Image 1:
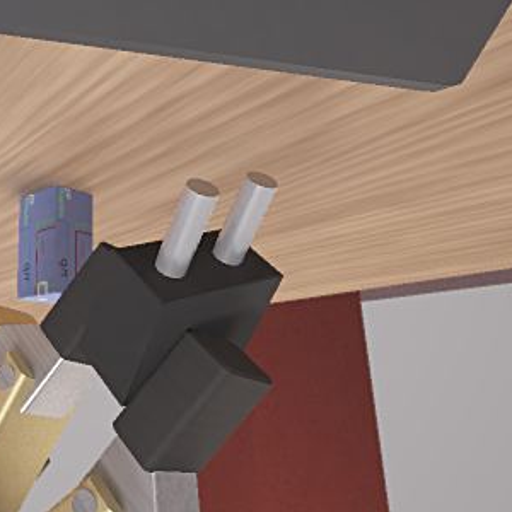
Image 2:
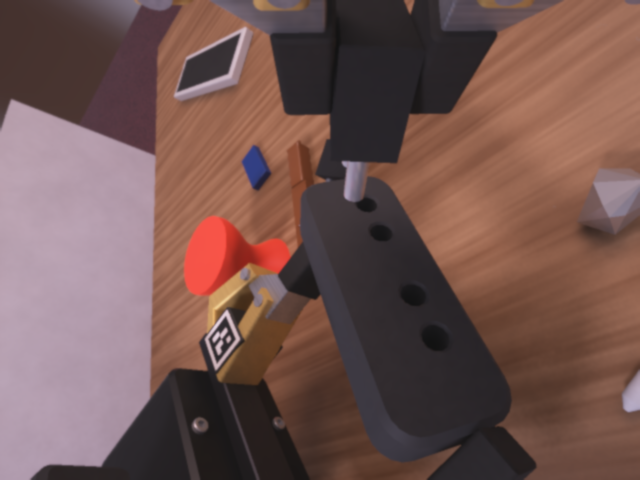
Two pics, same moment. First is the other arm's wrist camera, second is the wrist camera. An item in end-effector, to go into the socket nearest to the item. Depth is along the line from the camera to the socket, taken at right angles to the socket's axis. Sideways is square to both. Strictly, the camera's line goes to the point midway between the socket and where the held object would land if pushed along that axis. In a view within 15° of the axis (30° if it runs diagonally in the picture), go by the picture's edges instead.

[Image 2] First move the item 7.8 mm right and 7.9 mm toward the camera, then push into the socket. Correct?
Not yet. That move goes the wrong way. Roll the item 16.4 deg counterclockwise, as seen from its rear end. Shift the item 7.8 mm right and 7.9 mm away from the camera. Then slide it straight in.
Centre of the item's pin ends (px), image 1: (233, 183)
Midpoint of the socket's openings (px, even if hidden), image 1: (270, 28)
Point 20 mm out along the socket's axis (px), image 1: (219, 150)
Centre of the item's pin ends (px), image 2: (352, 178)
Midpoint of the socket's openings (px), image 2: (374, 216)
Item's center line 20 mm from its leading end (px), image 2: (363, 102)
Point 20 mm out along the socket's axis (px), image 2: (387, 162)
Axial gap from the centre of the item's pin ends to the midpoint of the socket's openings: 19.5 mm
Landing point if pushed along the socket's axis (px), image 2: (344, 230)
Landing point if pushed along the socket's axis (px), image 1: (291, 54)
